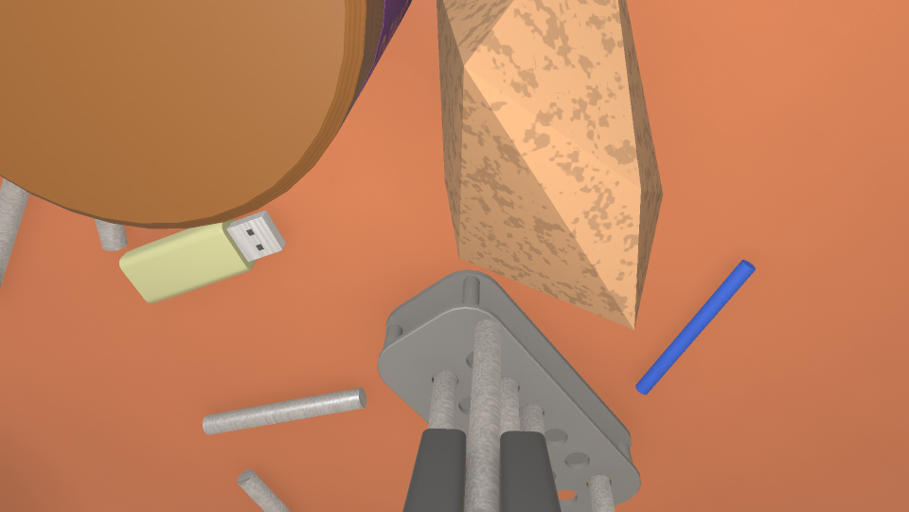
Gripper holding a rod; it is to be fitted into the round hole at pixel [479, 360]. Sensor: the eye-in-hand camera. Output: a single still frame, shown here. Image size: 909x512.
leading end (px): (488, 329)
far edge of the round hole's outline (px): (479, 371)
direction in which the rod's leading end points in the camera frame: [0.07, -0.53, 0.85]
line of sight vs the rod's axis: 38 degrees
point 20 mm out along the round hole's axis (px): (478, 410)
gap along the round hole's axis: 5.2 mm
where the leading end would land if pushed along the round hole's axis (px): (488, 318)
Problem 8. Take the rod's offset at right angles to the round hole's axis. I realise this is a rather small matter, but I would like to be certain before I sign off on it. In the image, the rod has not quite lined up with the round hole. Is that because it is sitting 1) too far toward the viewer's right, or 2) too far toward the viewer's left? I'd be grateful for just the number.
1
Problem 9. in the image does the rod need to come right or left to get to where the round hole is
left
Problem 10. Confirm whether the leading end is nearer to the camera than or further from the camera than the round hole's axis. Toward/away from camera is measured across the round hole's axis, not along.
nearer
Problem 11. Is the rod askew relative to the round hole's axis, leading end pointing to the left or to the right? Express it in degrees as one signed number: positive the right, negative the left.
1
